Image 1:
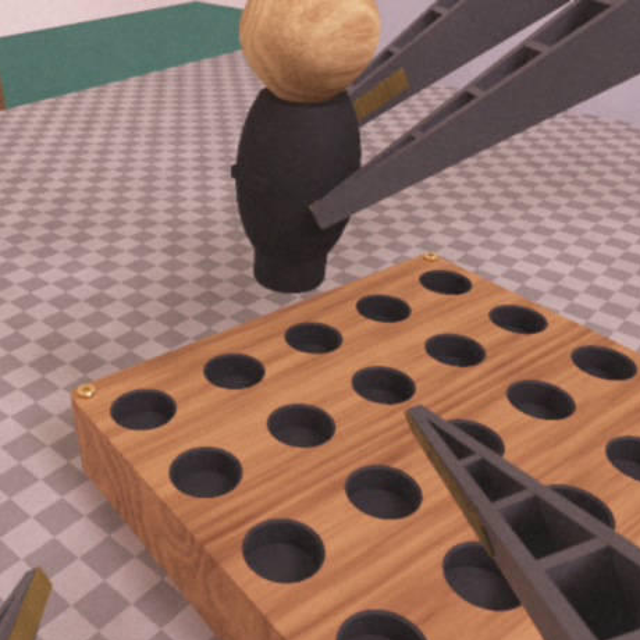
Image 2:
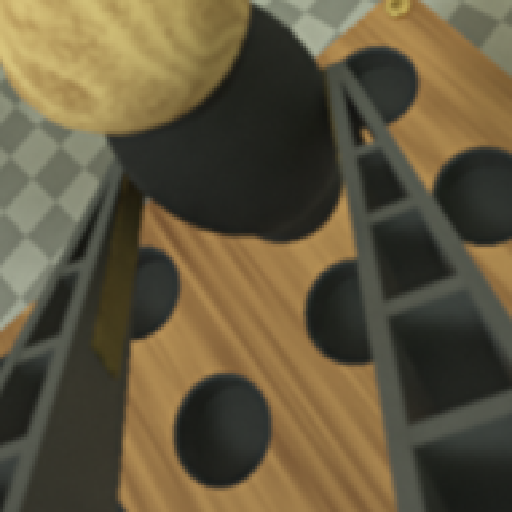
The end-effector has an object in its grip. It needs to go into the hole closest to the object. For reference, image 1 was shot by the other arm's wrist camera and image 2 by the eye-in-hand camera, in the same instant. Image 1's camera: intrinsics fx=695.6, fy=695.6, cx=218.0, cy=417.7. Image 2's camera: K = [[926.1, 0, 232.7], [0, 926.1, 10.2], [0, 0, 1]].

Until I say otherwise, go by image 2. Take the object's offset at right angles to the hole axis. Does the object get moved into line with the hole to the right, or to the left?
left

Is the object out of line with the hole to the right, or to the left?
right

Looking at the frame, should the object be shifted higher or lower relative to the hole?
Lower

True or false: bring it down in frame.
True
